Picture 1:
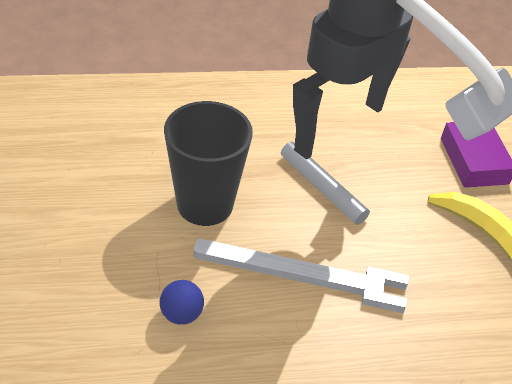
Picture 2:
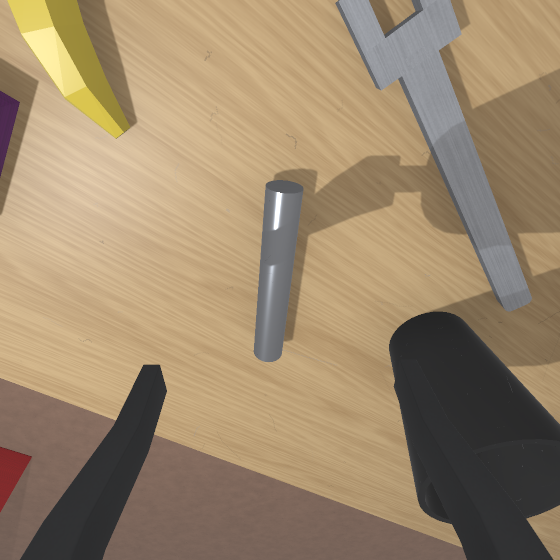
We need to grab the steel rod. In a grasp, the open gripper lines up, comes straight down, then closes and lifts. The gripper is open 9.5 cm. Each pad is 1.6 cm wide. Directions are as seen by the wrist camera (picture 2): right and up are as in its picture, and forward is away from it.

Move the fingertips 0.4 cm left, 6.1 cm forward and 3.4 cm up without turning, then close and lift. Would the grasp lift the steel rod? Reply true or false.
false

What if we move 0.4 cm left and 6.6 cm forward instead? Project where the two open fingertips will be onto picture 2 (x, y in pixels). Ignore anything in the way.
[192, 348] and [354, 345]

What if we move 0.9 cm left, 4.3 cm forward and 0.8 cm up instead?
[171, 340] and [353, 337]
